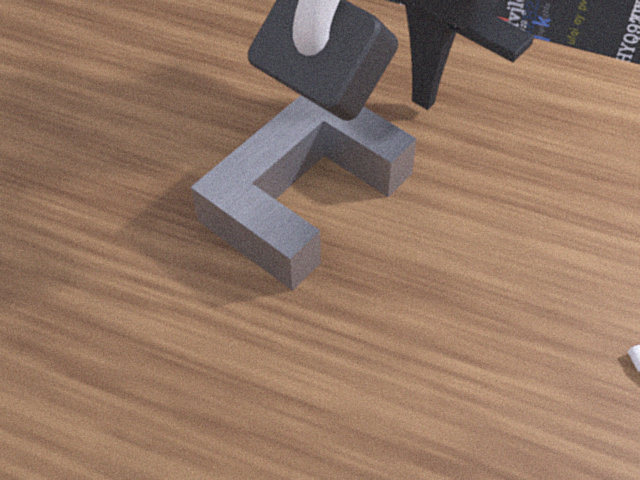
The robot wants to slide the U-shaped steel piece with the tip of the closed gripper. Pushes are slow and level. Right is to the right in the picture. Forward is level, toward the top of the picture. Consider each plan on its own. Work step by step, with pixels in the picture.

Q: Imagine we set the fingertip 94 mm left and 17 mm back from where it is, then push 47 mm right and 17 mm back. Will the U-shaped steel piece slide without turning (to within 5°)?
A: Center of mass: (297, 173)
Path: (241, 129) to (334, 155)
Looking along the push, its line passes 23 mm left of the center of mass.
Pushing on the left turns it clockwise.
Answer: No

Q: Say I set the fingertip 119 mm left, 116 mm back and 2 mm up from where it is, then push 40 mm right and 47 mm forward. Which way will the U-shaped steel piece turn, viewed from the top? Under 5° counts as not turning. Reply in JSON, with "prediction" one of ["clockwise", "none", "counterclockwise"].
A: Center of mass: (297, 173)
Path: (172, 294) to (266, 209)
The line of the push goes through the center of mass.
That leaves almost no lever to turn it.
Answer: {"prediction": "none"}

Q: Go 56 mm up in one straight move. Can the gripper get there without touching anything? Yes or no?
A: Path of the gripper's tip: (423, 103) to (433, 18)
Height above the table: 5 mm to 62 mm
Nothing is in the way.
Answer: Yes

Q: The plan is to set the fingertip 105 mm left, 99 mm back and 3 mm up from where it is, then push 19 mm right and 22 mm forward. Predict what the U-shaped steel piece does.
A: Center of mass: (297, 173)
Path: (205, 259) to (249, 219)
Looking along the push, its line passes 1 mm left of the center of mass.
That leaves almost no lever to turn it.
Answer: It slides along with almost no turn.

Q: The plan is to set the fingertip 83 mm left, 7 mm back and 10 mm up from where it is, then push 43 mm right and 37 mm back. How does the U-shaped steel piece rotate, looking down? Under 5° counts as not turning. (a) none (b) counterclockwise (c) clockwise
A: Center of mass: (297, 173)
Path: (261, 101) to (348, 156)
Looking along the push, its line passes 22 mm left of the center of mass.
Pushing on the left turns it clockwise.
Answer: c
